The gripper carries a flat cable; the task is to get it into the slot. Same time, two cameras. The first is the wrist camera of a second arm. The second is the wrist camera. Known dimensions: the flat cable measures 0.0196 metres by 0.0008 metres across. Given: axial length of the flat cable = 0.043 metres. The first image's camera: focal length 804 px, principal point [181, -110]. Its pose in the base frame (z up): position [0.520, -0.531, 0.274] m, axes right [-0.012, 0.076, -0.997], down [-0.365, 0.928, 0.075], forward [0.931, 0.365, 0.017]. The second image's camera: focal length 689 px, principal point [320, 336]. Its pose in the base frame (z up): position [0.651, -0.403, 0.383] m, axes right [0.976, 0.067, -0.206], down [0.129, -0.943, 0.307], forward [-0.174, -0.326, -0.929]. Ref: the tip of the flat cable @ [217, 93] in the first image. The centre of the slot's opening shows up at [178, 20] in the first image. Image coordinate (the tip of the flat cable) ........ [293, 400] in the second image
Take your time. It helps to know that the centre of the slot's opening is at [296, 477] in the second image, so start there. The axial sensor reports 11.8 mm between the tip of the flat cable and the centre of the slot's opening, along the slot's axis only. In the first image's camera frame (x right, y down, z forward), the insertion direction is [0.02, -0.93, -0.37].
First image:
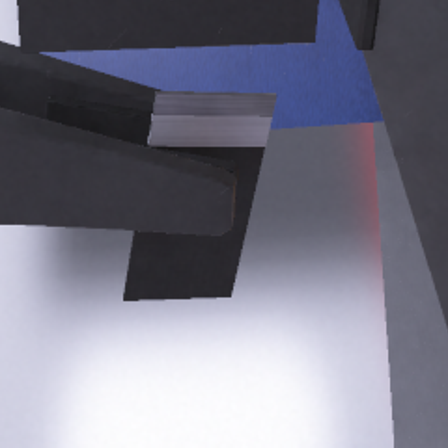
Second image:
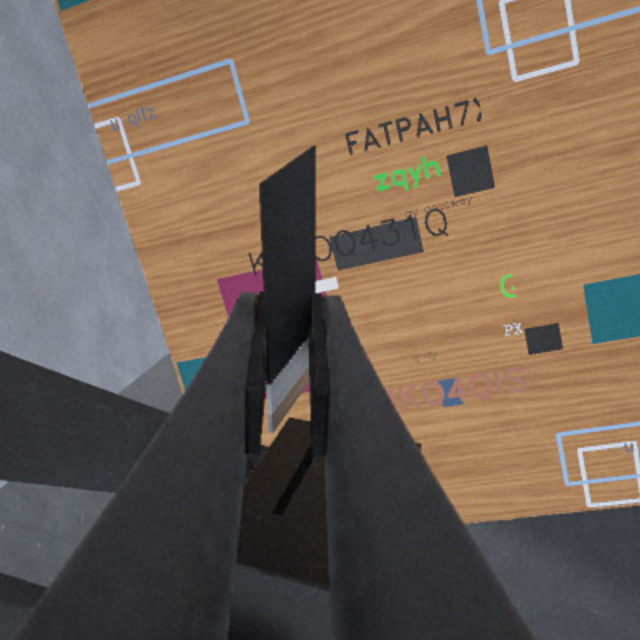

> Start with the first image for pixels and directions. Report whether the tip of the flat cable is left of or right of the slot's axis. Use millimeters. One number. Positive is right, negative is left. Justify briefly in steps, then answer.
Leading end at [217, 93], slot at [178, 20]
Gap along the axis ≈ 11.8 mm
Pushed straight in, it lands at [220, 28]
Its miss has a component of 41.7 px right
Scale that way ≈ 6.5 px/mm
Offset = 41.7 / 6.5 = 6.4 mm
So: +6.4
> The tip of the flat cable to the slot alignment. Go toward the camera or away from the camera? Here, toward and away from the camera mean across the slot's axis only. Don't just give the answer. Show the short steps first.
The first image: leading end at [217, 93], slot at [178, 20]
The second image: leading end at [293, 400], slot at [296, 477]
Let g be the gap along the axis, d the offset away from the first image's camera, and s the offset to the right in the first image
s ≈ 6.4 mm
In the first image it looks 11.4 mm out along the axis: 0.86 g - 0.51 d + 0.02 s = 11.4
In the second image it looks -1.0 mm across the axis (right is positive): 0.99 d + 0.17 s = -1.0
Solving: g = 11.9 mm, d = -2.1 mm
So: Away
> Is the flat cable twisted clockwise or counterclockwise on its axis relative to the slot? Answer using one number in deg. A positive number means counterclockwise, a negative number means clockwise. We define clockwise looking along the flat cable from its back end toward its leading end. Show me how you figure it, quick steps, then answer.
Across its leading end, its midline runs from [157, 92] to [276, 94]
Matched to the slot, that would run from [156, 89] to [277, 97]
So it's rolled about 5° clockwise
So: -5
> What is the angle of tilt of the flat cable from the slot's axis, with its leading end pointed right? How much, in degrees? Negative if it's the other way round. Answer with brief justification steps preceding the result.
Leading end at [217, 93]
30 mm back along its center line: [189, 240]
If it were straight, that would be at [211, 239]
The difference has a component of 22.3 px left
At about 5.85 px/mm, that's 22.3 / 5.85 = 3.8 mm
Its back end leans asin(3.8 / 30) = 7° that way, so its leading end points right
So: +7
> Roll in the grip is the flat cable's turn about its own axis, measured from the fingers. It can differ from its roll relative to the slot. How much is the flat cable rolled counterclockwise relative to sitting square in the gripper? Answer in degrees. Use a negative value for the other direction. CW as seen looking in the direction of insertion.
-23
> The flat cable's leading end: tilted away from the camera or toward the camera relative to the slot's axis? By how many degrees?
Away, 1°
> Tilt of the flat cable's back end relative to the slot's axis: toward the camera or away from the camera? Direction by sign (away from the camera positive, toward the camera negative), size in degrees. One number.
-1
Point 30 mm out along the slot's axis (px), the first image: [175, 174]
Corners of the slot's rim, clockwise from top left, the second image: [309, 446], [318, 448], [281, 514], [271, 511]
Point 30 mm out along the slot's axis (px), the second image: [302, 322]
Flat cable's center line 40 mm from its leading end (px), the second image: [290, 184]
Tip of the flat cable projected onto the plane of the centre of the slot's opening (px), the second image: [291, 456]
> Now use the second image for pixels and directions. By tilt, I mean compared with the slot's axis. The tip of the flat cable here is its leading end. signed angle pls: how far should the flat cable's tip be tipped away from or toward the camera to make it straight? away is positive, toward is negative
-7°
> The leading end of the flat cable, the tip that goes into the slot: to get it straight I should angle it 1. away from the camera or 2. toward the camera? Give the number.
2
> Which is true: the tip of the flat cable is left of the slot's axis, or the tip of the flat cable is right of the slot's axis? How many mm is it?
Left, 1.0 mm
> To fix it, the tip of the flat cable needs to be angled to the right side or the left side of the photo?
It needs to be angled to the left side.
